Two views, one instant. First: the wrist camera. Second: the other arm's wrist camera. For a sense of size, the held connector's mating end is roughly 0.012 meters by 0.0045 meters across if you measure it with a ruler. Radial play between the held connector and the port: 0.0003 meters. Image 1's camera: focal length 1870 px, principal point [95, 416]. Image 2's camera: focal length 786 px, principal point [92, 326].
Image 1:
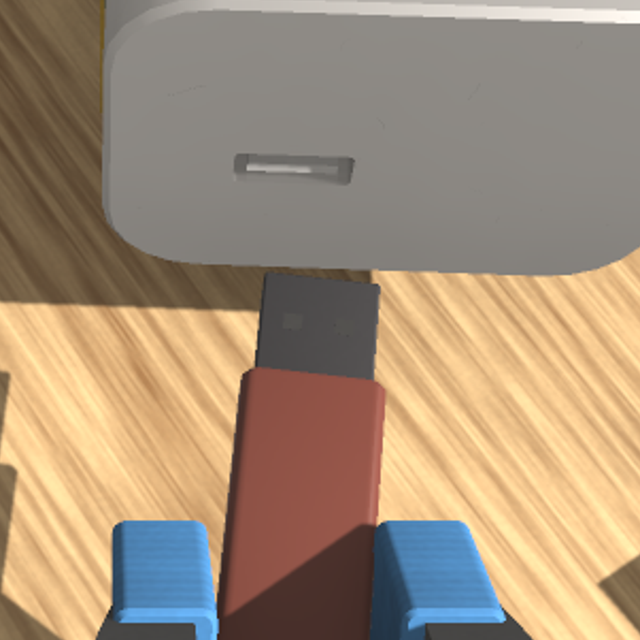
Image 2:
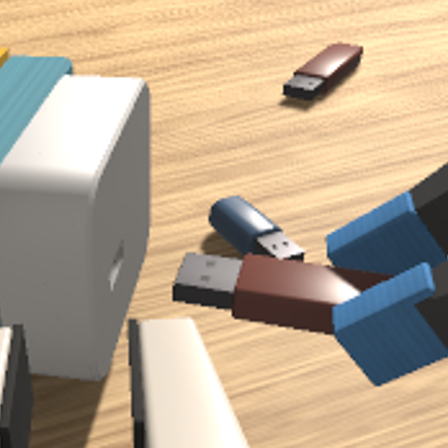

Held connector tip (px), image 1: [320, 287]
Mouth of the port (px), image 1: [293, 169]
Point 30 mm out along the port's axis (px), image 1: [294, 421]
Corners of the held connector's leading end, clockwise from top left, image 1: [264, 270], [381, 283], [375, 305], [261, 292]
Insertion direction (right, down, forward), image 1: [0.04, -0.88, 0.47]
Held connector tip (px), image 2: [179, 275]
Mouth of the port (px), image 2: [116, 264]
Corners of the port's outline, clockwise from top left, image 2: [122, 237], [123, 257], [110, 292], [109, 271]
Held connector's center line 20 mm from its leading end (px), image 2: [278, 291]
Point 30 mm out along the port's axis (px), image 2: [268, 278]
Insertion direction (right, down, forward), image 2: [-0.97, -0.11, 0.21]
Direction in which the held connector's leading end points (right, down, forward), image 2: [-0.95, -0.17, 0.26]
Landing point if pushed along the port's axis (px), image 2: [120, 270]
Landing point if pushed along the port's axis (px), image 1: [319, 189]
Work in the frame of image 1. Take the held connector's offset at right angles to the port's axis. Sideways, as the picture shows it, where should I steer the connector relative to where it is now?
Further left
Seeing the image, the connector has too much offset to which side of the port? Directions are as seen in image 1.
The right
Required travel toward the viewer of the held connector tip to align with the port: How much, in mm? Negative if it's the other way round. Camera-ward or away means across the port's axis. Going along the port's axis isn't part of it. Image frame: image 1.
3.8
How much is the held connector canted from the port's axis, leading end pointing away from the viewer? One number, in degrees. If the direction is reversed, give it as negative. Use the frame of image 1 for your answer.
-1
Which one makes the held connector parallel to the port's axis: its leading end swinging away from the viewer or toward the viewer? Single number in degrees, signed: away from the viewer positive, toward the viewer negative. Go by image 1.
1
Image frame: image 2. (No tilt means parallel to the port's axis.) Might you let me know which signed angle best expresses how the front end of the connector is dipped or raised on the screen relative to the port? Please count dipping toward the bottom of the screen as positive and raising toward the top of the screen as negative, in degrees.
-4°
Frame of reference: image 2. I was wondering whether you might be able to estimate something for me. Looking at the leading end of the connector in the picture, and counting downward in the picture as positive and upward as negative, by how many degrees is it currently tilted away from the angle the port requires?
-4°
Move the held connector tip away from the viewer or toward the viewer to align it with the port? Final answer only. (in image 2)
Toward
